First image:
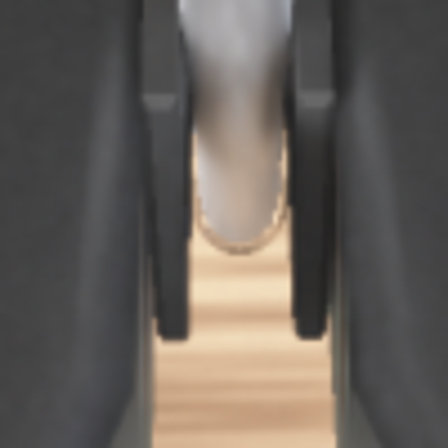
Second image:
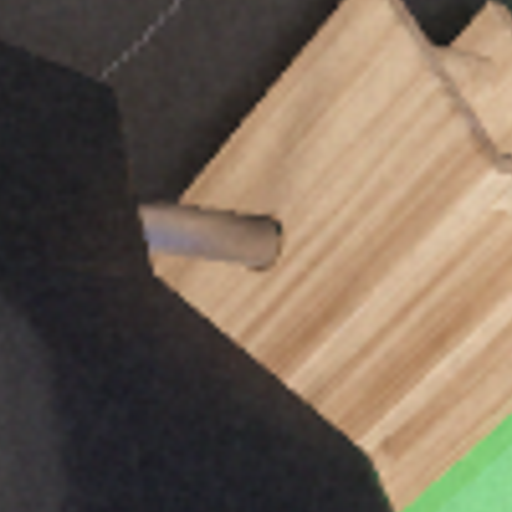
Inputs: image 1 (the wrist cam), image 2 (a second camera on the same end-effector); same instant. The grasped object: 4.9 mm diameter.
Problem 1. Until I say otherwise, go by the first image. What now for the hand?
It's lined up and straight, so push it straight in.
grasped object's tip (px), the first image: (239, 197)
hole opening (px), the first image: (239, 198)
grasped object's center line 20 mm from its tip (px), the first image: (238, 130)
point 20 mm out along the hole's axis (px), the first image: (238, 130)
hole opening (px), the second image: (261, 241)
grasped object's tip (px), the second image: (260, 240)
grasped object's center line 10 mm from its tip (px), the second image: (178, 229)
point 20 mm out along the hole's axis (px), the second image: (93, 218)
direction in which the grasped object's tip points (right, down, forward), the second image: [0.85, 0.12, 0.51]
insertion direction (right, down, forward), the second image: [0.85, 0.12, 0.51]
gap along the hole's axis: 0.0001 m
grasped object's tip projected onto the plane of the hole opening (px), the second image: (261, 241)
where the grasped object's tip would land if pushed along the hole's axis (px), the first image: (239, 197)
